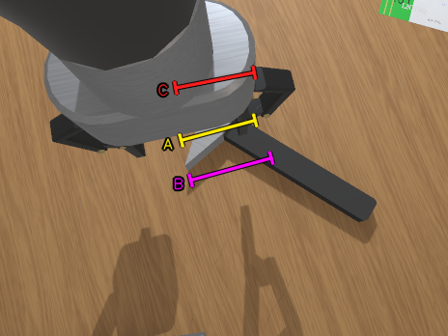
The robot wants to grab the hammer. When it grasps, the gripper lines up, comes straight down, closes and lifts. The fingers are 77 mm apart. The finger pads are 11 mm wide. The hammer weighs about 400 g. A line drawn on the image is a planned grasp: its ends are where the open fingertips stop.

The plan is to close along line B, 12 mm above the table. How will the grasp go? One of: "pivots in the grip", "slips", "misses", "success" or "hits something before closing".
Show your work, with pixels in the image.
Open fingertips: (190, 180) and (271, 158)
Way in: a finger hits the hammer at (274, 161).
Answer: hits something before closing
